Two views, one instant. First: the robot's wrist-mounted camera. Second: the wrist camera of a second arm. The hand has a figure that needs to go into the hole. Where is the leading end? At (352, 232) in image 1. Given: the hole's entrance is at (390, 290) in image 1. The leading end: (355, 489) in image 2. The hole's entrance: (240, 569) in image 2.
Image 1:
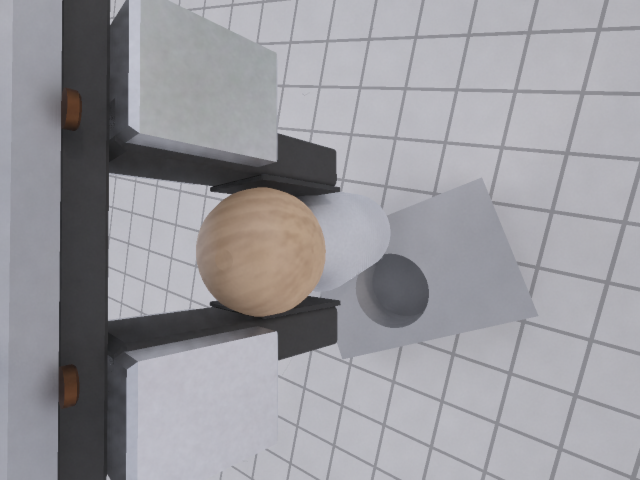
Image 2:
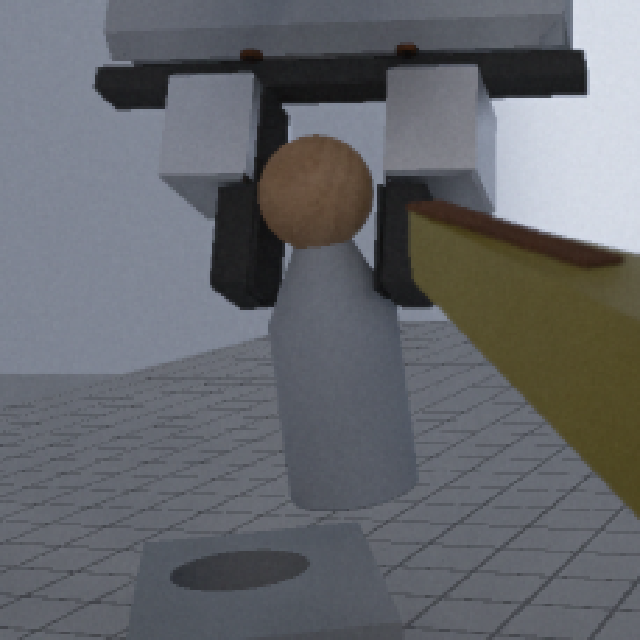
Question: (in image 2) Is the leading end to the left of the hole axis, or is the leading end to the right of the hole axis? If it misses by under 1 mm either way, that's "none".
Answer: right

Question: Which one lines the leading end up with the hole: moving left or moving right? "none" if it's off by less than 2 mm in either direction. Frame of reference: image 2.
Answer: left

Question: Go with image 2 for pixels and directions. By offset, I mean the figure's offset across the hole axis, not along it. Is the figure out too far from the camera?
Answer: Yes

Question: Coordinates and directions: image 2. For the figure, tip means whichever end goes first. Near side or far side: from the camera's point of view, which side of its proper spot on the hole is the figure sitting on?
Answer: Far side

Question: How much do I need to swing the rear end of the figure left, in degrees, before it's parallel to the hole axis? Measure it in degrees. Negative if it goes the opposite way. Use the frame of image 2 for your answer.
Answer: -4.6

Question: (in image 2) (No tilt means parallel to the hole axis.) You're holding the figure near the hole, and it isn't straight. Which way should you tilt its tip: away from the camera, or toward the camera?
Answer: toward

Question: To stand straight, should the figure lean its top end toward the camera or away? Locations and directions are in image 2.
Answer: away
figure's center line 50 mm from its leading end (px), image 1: (288, 246)
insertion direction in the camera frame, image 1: [0.45, -0.03, 0.89]
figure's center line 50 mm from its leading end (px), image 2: (323, 245)
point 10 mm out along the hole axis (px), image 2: (238, 517)
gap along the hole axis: 0.0127 m
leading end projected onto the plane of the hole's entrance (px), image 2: (358, 554)
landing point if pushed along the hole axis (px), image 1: (365, 232)
